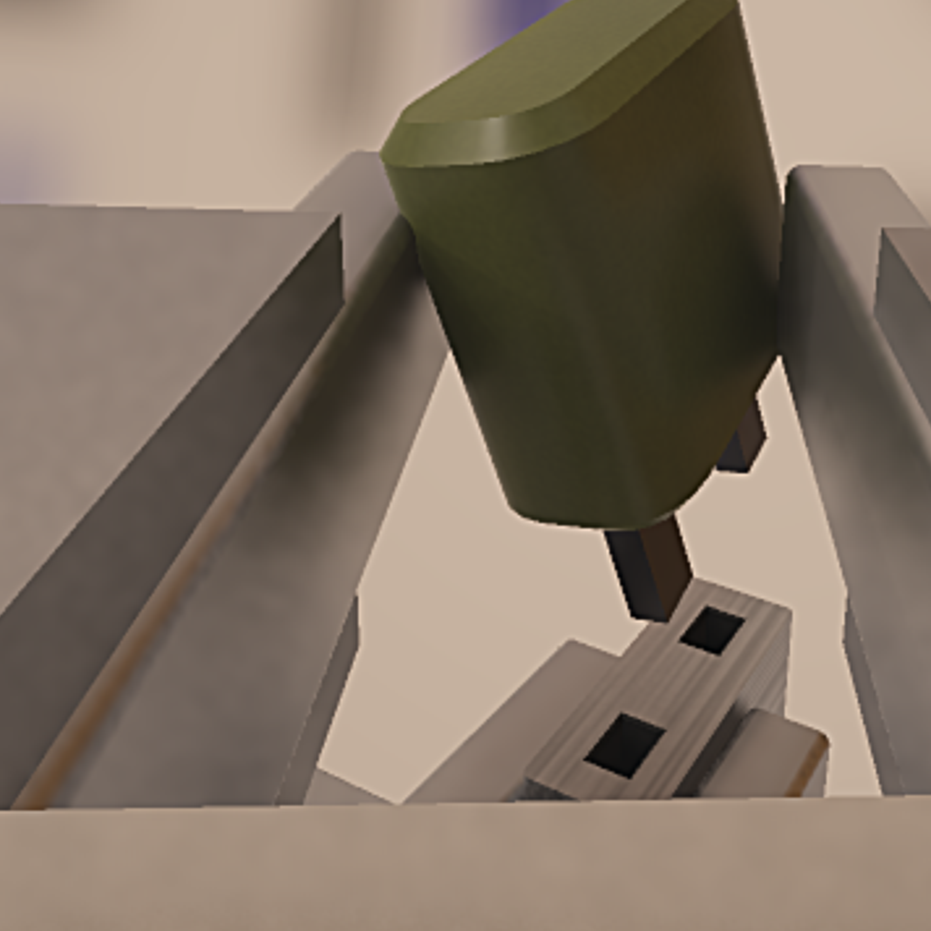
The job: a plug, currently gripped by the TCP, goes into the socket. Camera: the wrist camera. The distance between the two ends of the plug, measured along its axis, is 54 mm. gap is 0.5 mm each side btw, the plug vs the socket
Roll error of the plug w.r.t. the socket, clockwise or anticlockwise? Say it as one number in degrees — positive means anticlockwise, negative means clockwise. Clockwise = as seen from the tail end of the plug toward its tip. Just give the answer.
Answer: 2
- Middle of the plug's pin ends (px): [706, 524]
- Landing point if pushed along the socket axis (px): [695, 722]
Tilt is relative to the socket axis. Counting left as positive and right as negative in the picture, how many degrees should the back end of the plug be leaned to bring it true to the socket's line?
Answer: -15°
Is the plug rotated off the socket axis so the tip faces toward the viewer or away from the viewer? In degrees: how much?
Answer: Away, 8 deg
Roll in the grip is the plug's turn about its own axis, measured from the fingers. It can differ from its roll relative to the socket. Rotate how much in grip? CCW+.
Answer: +26°
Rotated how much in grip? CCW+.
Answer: -26°
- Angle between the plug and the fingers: 84 deg
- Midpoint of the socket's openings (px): [672, 683]
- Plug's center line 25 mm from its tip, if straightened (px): [718, 304]
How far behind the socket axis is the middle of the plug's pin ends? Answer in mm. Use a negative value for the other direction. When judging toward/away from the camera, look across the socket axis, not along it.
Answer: -6
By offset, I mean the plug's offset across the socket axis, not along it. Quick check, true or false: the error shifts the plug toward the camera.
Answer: True
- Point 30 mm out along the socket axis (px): [682, 454]
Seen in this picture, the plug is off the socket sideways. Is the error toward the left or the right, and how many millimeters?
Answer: Toward the right, 3 mm
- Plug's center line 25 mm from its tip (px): [649, 324]
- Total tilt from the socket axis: 17 deg
